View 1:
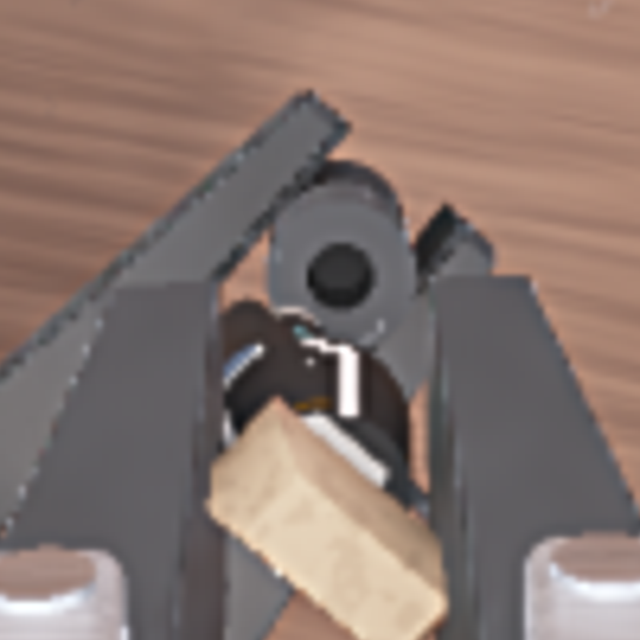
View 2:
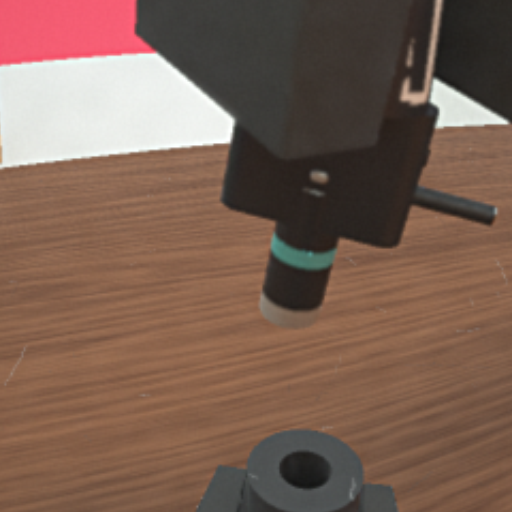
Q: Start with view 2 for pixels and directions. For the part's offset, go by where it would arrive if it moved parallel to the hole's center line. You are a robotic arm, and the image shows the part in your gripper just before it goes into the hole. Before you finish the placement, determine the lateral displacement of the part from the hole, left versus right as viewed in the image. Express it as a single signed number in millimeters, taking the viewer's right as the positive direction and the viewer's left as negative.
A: -3 mm

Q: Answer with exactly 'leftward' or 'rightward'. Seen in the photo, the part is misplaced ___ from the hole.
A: leftward

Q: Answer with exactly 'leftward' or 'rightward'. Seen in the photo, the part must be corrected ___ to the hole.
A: rightward

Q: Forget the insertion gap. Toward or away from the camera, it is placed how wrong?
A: Too much toward the camera

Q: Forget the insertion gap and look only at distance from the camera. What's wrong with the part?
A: Too close to the camera.

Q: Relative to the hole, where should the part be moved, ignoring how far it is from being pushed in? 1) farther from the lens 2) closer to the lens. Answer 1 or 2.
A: 1

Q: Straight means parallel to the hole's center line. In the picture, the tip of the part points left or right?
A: left

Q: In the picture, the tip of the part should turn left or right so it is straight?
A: right

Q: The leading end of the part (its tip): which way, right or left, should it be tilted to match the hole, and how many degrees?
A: Right, 7°
